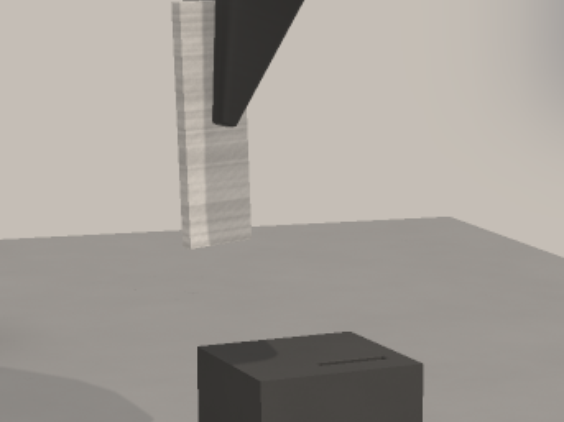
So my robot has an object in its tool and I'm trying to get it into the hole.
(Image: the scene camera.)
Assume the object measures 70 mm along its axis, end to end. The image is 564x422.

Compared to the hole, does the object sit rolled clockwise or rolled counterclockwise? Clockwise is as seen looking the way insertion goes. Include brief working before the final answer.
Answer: Across its bottom, its midline runs from [186, 248] to [247, 238]
Matched to the hole, that would run from [181, 247] to [253, 240]
So it's rolled about 17° counterclockwise
=> counterclockwise

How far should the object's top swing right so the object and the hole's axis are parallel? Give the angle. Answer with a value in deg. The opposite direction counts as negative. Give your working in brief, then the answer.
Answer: Bottom at [217, 243]
50 mm back along its center line: [210, 70]
If it were straight, that would be at [214, 70]
The difference has a component of 4.6 px left
At about 3.57 px/mm, that's 4.6 / 3.57 = 1.3 mm
Its top leans asin(1.3 / 50) = 1° that way, so its bottom points right
=> 1

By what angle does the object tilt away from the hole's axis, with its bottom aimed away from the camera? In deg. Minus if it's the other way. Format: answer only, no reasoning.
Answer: 1

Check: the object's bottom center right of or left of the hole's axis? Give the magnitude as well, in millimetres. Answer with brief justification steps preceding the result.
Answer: Bottom at [217, 243], hole at [352, 360]
Gap along the axis ≈ 39.7 mm
Pushed straight in, it lands at [219, 377]
Its miss has a component of 132.5 px left
Scale that way ≈ 3.36 px/mm
Offset = 132.5 / 3.36 = 39.4 mm
=> 39.4 mm left
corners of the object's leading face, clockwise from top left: [182, 248], [243, 238], [251, 239], [190, 249]
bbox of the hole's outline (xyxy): [315, 355, 388, 365]
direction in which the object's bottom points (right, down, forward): [0.01, 0.98, 0.21]
